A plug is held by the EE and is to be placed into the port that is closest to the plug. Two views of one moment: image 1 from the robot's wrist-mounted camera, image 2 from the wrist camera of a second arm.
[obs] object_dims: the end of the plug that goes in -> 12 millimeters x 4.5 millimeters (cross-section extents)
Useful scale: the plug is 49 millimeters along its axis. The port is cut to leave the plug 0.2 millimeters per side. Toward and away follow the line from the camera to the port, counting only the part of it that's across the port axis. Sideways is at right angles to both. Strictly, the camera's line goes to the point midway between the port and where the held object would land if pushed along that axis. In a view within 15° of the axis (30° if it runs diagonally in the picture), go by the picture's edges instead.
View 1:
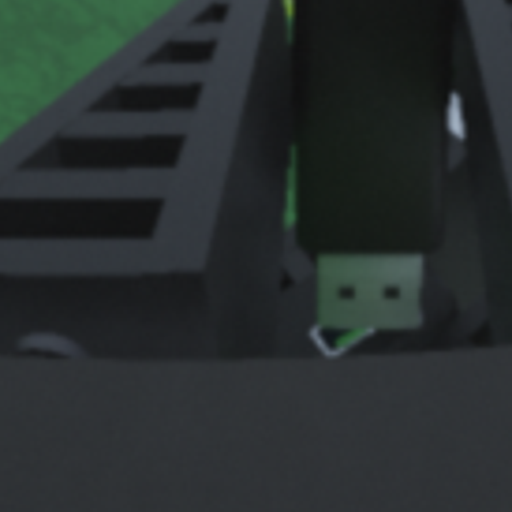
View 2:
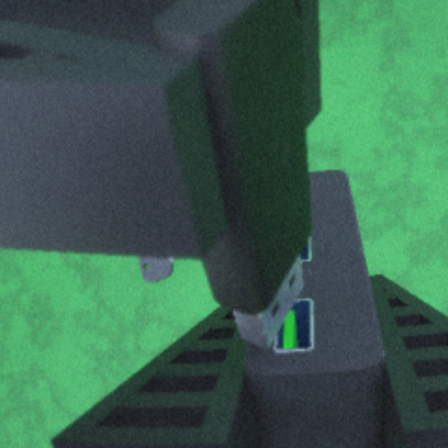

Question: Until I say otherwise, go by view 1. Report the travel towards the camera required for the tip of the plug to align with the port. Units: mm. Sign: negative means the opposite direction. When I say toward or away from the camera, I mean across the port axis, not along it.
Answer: -3
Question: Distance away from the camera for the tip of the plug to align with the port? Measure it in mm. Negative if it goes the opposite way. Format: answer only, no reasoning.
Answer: 3
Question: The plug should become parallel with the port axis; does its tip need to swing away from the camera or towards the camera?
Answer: Away
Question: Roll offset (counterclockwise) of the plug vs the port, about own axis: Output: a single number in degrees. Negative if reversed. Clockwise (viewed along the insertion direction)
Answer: -26
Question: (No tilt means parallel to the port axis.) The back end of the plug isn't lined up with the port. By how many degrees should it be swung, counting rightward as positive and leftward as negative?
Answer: -23°
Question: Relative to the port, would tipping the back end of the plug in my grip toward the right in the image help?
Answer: No
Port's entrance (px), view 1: (364, 316)
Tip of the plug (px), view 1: (368, 317)
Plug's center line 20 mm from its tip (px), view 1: (370, 178)
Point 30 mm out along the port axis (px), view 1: (270, 148)
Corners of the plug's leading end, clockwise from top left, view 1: (318, 306), (418, 306), (419, 329), (317, 328)
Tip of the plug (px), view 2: (273, 311)
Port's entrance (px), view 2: (294, 324)
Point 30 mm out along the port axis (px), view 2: (273, 126)
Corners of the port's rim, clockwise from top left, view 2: (279, 302), (310, 300), (311, 348), (276, 350)
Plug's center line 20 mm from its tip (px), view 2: (257, 220)
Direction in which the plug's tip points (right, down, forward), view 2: [0.03, 0.66, 0.75]
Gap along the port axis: 2 mm
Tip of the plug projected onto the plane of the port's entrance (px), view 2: (275, 325)
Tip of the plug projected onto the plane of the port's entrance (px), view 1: (375, 329)
